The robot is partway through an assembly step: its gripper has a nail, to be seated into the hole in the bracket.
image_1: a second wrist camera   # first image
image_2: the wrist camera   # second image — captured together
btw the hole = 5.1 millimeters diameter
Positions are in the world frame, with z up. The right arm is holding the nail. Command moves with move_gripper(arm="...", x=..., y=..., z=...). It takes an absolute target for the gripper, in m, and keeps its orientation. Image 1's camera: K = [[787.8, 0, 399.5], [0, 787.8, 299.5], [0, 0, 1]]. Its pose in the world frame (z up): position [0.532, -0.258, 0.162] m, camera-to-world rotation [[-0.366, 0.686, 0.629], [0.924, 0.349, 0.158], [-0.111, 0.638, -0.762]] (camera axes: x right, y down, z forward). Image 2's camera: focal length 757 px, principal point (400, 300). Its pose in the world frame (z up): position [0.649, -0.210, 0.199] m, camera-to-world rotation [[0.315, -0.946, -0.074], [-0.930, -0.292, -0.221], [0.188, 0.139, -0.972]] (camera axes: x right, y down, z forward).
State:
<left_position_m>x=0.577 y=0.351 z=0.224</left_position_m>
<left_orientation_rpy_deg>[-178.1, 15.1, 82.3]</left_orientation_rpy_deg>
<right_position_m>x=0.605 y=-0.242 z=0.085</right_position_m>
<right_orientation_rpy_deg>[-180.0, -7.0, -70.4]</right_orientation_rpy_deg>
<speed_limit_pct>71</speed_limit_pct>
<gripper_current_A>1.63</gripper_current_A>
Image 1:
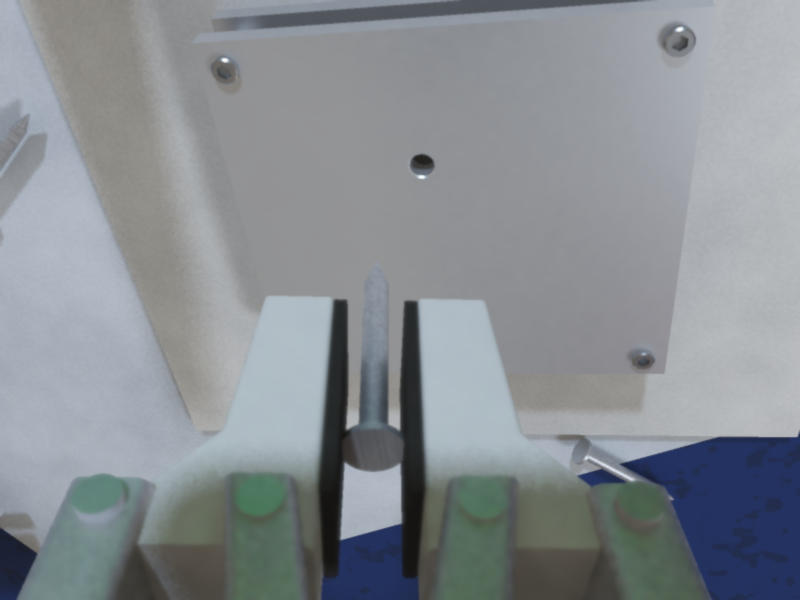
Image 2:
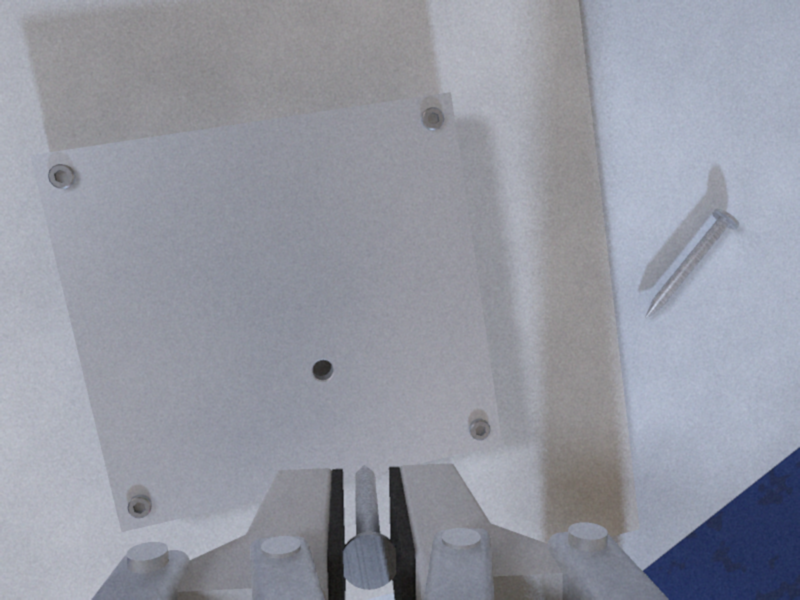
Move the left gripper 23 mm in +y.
move_gripper(arm="left", x=0.577, y=0.374, z=0.224)

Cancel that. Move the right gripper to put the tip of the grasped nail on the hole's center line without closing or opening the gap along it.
move_gripper(arm="right", x=0.612, y=-0.236, z=0.085)
